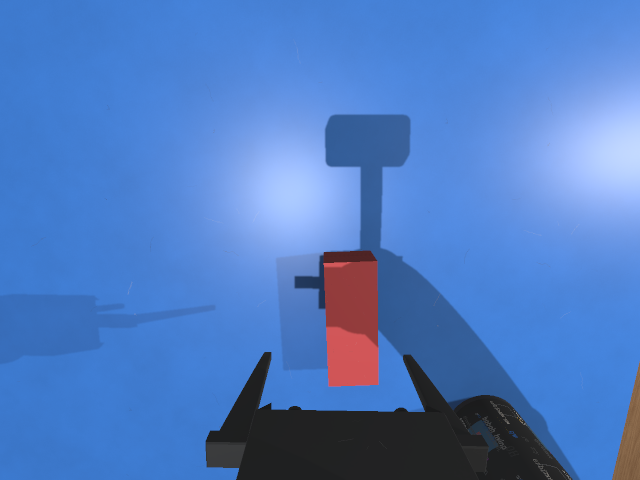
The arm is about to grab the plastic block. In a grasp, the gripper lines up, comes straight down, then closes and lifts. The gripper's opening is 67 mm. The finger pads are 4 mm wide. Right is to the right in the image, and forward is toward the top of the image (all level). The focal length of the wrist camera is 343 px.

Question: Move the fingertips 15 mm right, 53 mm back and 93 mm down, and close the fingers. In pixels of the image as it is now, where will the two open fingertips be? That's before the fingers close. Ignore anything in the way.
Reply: (308, 356) and (391, 357)

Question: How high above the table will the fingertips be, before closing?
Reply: 23 mm

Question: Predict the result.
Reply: It's held firmly, and lifts cleanly.
